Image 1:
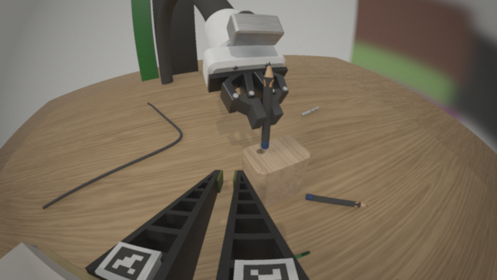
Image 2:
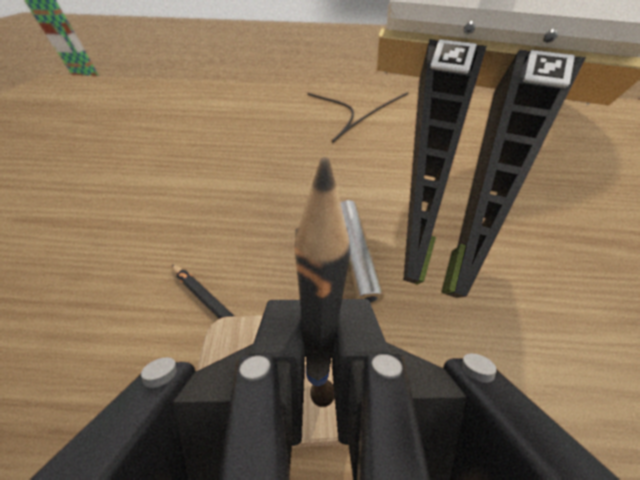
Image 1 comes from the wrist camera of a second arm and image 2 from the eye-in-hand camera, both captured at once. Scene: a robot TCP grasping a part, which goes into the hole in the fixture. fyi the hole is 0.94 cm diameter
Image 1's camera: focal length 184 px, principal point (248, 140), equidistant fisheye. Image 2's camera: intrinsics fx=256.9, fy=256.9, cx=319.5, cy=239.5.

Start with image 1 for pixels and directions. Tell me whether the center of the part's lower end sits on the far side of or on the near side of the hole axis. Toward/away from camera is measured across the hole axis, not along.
near side

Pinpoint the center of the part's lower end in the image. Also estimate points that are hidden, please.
(264, 147)

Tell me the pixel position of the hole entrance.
(260, 151)

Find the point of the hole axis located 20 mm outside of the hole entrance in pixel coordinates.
(261, 135)

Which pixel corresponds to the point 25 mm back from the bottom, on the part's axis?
(266, 126)

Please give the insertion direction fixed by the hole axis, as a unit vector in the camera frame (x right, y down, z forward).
[0.00, 0.81, 0.58]

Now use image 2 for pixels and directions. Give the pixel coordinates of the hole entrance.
(322, 392)

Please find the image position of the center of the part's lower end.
(317, 373)

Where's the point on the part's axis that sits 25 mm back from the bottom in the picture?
(318, 351)

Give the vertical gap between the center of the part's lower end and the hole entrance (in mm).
8

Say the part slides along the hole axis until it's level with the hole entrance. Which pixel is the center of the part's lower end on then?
(317, 378)

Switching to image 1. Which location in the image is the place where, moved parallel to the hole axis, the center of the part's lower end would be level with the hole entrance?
(264, 153)

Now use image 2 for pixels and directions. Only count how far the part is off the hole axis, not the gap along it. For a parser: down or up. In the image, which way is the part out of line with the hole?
up

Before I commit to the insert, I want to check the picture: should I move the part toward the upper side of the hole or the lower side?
Move it toward the lower side in the picture.
